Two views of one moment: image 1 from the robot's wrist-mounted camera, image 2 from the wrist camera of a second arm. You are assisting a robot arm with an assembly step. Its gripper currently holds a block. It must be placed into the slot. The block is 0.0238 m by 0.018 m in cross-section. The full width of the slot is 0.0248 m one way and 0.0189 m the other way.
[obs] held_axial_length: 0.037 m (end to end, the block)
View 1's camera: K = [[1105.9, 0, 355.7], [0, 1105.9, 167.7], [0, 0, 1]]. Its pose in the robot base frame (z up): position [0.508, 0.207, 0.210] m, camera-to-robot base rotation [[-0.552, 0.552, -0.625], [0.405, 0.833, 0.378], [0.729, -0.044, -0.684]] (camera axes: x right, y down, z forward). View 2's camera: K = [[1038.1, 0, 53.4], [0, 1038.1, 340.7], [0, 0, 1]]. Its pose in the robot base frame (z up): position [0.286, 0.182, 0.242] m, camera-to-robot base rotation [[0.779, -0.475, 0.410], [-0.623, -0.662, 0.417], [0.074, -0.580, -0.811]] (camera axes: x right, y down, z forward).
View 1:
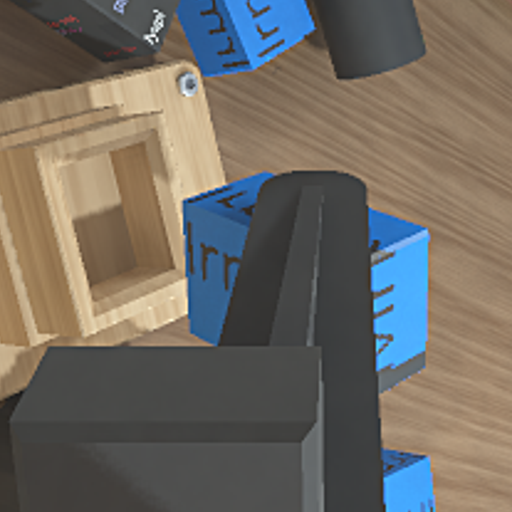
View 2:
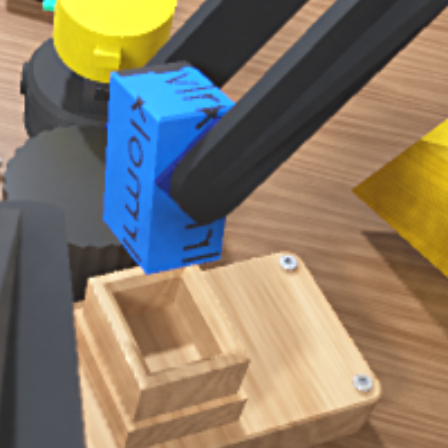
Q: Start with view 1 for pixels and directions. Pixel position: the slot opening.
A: [125, 219]

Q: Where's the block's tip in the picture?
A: [224, 250]

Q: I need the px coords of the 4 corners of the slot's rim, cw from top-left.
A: [64, 166], [150, 140], [182, 268], [99, 303]

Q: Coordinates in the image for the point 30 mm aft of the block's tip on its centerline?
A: [354, 306]

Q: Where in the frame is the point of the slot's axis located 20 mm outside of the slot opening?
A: [195, 218]

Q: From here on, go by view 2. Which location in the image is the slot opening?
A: [168, 317]

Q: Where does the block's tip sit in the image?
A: [160, 241]

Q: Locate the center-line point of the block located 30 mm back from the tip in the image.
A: [171, 120]

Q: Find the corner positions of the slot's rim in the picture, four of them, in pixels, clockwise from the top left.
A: [112, 287], [182, 270], [225, 348], [152, 368]

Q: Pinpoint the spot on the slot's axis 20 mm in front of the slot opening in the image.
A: [182, 264]

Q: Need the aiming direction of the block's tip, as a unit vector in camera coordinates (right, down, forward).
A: [-0.01, 0.78, 0.62]

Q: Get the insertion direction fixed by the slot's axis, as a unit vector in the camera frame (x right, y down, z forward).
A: [-0.07, 0.58, 0.81]

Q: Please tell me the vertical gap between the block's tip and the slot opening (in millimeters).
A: 22 mm

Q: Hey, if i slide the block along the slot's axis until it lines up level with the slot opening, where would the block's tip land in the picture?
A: [146, 300]

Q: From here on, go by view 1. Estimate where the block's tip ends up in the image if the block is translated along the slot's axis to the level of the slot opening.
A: [147, 249]

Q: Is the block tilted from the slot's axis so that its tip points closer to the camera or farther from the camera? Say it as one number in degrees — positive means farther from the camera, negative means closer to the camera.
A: -3

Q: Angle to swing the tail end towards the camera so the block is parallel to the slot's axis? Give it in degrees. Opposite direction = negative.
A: 3

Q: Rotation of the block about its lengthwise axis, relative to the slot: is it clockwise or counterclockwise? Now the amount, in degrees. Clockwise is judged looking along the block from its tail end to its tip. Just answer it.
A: 0°

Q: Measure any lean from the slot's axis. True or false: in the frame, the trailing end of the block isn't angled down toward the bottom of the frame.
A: False

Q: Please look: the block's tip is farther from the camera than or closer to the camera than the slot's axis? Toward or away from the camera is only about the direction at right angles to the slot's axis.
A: Farther

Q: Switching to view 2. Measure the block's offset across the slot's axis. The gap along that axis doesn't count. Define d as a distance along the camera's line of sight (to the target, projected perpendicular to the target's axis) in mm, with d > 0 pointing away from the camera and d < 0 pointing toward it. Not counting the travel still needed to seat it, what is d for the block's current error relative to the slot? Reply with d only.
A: 4
